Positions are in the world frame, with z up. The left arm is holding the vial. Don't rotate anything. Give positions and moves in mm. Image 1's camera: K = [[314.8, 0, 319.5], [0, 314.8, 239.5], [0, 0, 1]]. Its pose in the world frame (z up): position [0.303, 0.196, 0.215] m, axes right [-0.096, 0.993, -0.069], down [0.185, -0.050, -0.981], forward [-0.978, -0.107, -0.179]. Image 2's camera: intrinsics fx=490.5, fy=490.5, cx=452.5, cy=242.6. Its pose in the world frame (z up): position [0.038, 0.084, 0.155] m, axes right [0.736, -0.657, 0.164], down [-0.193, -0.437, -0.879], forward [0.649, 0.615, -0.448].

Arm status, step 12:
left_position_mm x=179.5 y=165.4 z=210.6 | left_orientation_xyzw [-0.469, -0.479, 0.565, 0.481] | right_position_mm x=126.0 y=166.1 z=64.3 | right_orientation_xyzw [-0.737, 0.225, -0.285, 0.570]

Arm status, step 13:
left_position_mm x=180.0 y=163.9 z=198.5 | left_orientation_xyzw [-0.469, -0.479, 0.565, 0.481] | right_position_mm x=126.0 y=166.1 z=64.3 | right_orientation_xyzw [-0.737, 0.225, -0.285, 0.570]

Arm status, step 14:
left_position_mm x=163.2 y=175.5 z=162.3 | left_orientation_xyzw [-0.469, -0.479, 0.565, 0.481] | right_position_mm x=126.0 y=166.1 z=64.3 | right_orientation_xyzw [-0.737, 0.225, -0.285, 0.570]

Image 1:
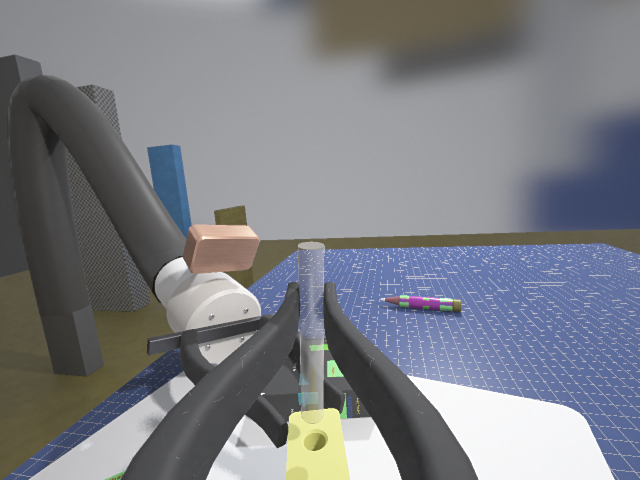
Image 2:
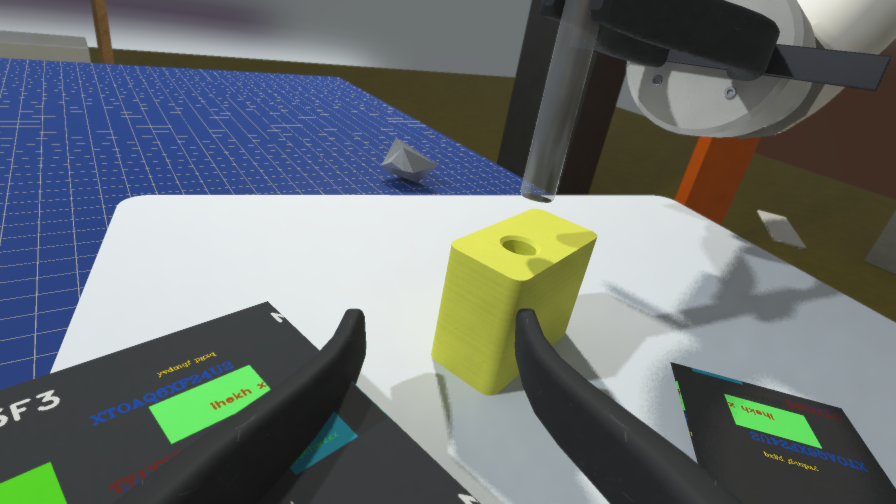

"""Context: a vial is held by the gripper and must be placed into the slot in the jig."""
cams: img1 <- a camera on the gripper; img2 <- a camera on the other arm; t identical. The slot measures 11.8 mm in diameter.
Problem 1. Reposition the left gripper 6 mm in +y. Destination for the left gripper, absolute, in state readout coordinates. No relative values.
x=163.2 y=181.5 z=162.3

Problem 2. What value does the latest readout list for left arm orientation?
[-0.469, -0.479, 0.565, 0.481]

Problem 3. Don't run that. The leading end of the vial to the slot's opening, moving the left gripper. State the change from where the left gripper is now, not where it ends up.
x=-2.9 y=-0.5 z=-16.6
